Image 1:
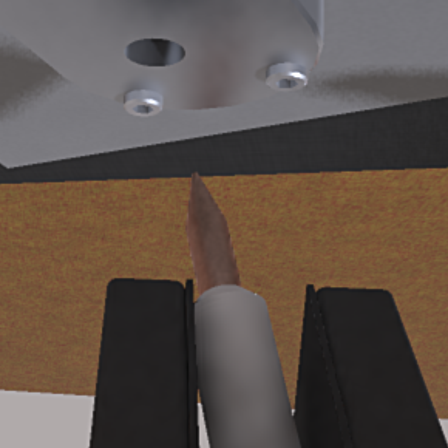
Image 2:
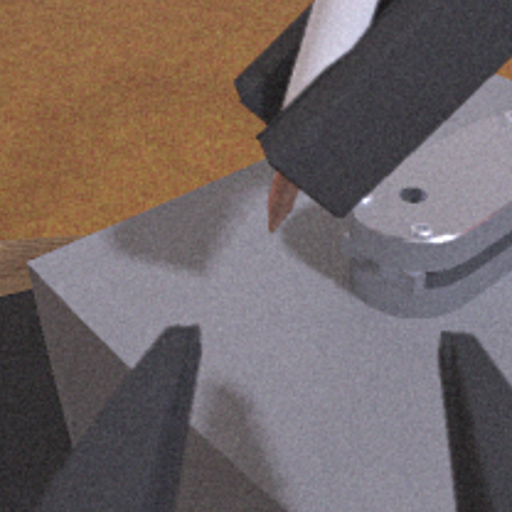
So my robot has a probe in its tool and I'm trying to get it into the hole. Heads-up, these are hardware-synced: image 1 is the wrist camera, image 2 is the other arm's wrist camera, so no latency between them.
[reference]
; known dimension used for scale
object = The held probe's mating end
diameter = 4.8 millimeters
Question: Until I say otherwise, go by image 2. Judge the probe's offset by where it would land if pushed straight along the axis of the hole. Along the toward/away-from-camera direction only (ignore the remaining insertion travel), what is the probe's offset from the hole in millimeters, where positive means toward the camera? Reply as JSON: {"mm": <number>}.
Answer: {"mm": 14}
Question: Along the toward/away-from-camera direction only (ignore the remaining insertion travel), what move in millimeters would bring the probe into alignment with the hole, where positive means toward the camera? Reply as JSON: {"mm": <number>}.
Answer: {"mm": -14}
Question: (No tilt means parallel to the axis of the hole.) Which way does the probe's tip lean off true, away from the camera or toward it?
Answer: Away
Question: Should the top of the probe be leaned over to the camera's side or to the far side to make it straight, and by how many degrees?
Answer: To the far side, 7 degrees.
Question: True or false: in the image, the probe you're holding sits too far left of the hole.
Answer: True
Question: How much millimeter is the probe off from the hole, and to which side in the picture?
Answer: 27 mm to the left
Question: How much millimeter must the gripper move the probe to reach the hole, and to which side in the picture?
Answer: 27 mm to the right
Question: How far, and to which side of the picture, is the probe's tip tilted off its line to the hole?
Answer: 15° to the left
